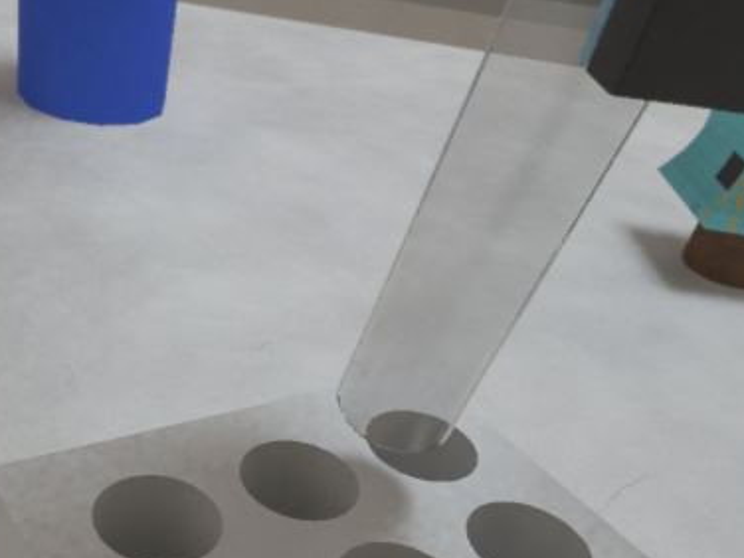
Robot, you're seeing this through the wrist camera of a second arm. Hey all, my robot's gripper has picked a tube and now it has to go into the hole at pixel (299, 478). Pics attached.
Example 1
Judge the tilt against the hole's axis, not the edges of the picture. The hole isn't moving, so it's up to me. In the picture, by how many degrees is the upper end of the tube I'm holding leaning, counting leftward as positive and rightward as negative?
-6°
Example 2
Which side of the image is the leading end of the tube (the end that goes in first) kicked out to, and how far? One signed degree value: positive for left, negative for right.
6°
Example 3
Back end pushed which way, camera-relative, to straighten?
Away from the camera.
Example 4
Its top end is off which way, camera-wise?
Toward the camera.
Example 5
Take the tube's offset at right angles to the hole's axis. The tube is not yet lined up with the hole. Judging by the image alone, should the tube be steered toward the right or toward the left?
Toward the left
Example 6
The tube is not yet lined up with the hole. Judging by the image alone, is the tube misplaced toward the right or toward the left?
Toward the right
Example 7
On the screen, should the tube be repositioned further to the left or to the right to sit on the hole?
It should be repositioned further to the left.
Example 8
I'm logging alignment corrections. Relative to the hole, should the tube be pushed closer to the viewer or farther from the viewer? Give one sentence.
It should be pushed closer to the viewer.
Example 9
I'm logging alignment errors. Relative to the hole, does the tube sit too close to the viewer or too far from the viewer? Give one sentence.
It sits too far from the viewer.
